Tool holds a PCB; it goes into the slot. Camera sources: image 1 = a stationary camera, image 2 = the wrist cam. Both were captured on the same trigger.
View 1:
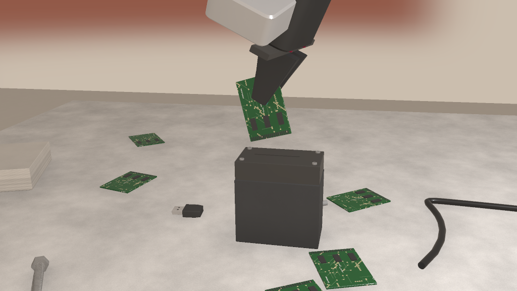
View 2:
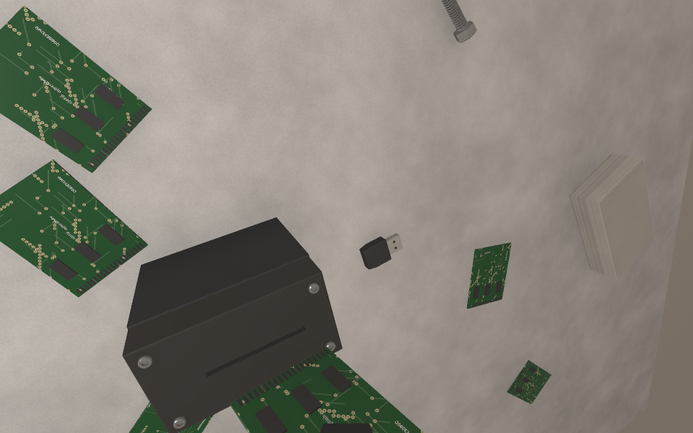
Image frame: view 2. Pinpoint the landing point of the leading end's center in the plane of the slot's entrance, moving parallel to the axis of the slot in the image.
(273,347)
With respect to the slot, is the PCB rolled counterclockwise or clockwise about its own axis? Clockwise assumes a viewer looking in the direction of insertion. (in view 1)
clockwise
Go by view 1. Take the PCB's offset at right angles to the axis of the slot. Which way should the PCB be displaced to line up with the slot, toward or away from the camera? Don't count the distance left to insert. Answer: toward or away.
toward
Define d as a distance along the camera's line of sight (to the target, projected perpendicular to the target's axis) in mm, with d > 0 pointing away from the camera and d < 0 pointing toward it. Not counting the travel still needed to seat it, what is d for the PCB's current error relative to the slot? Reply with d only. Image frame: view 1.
2.9
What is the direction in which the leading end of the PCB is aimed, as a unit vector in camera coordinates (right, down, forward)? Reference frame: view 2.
[-0.67, -0.30, 0.68]
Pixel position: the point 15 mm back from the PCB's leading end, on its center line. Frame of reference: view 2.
(306,398)
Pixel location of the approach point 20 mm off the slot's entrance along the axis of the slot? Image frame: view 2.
(268,383)
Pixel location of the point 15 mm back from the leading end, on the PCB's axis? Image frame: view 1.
(266,122)
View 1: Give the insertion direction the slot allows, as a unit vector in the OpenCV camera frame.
[0.01, 0.95, 0.31]
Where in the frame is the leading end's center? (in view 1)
(270,137)
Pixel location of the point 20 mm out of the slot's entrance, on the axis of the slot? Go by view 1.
(276,135)
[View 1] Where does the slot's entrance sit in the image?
(276,155)
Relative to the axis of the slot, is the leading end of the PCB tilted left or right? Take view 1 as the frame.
right
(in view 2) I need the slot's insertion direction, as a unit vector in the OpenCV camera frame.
[-0.42, -0.28, 0.87]
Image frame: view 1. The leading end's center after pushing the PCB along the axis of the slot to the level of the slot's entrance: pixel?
(270,154)
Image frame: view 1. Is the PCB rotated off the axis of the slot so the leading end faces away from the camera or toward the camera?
toward
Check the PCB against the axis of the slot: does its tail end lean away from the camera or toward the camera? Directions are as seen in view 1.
away
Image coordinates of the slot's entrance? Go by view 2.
(258,350)
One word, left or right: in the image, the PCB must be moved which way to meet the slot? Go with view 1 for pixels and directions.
right
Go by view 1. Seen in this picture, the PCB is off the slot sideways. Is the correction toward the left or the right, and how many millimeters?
Toward the right, 5.6 mm
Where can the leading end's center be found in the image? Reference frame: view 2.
(283,373)
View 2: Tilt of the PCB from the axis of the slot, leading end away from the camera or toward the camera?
toward
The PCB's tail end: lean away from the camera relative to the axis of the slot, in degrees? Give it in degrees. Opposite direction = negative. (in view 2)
8
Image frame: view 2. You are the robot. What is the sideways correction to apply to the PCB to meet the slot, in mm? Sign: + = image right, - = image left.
-6.0 mm
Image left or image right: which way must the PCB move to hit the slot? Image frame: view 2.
Image left
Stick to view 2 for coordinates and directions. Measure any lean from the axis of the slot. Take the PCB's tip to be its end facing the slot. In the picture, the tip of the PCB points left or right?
left
